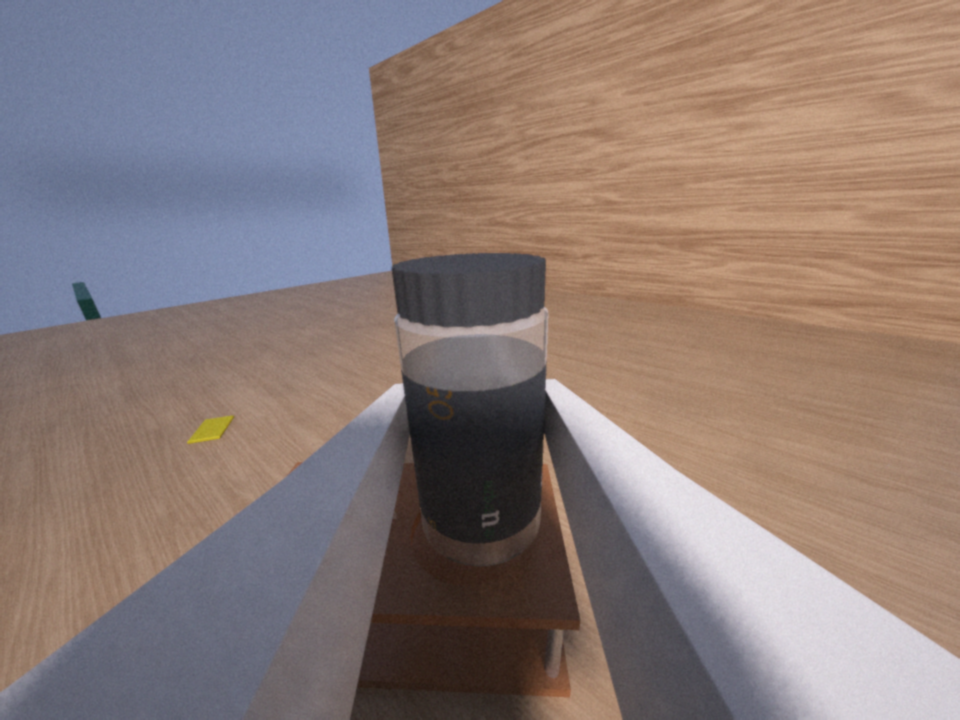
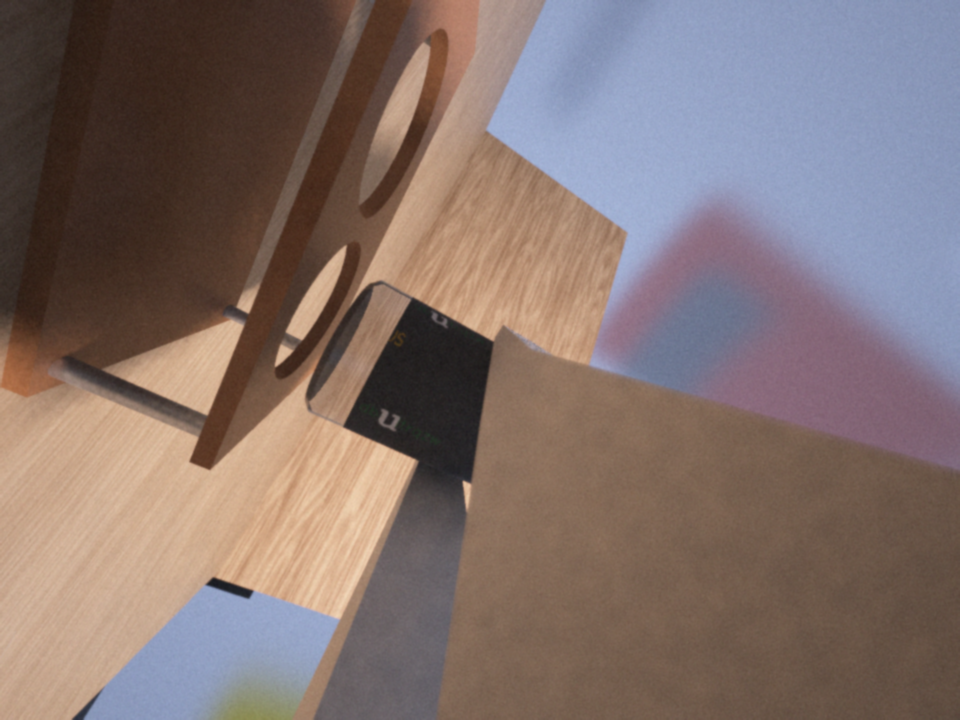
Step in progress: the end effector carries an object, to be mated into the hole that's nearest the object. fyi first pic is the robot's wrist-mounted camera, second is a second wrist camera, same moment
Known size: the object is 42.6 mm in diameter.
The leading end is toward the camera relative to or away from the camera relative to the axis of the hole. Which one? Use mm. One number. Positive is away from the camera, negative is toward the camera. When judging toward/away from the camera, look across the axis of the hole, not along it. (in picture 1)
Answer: -2.2
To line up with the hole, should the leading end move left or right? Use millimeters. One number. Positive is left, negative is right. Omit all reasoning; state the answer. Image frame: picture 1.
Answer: 4.8
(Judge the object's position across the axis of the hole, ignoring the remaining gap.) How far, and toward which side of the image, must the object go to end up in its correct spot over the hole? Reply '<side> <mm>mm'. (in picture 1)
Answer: left 4.8mm
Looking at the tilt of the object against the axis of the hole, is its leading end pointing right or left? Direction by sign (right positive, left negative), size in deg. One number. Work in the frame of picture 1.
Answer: 1
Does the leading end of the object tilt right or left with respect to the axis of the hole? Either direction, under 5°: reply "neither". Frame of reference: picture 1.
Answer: neither
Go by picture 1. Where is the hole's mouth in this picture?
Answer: (468, 528)
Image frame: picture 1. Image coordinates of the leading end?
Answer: (481, 515)
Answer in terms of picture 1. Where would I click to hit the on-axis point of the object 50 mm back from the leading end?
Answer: (475, 395)
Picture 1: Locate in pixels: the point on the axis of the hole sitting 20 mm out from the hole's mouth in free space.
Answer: (466, 488)
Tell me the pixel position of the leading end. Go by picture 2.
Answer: (341, 342)
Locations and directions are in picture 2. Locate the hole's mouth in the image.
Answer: (322, 310)
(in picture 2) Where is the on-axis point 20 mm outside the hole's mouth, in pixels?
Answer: (385, 344)
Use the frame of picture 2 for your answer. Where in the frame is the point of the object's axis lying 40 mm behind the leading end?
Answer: (462, 402)
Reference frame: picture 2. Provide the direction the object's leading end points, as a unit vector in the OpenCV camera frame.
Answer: [-0.86, -0.46, -0.21]
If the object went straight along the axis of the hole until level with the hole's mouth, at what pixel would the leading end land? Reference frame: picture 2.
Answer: (312, 327)
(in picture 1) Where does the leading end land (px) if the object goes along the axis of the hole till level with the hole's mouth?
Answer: (481, 532)
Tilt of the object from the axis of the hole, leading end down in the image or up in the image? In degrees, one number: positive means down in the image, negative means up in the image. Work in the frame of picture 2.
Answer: 1
